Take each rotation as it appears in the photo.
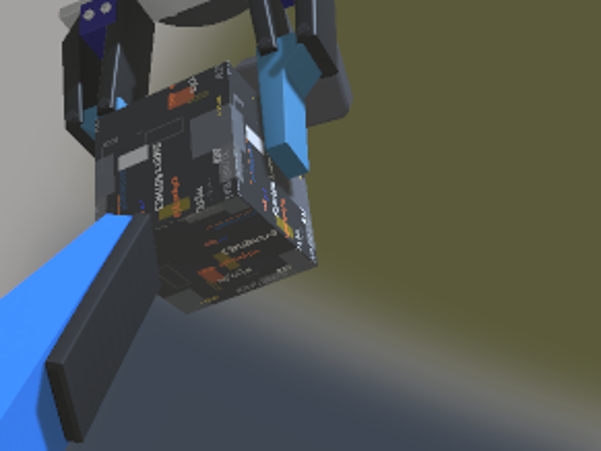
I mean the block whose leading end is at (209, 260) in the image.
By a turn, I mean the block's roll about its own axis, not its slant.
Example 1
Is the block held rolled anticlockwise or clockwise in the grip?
Anticlockwise
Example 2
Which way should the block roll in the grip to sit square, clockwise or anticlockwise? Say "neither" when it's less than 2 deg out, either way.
Clockwise
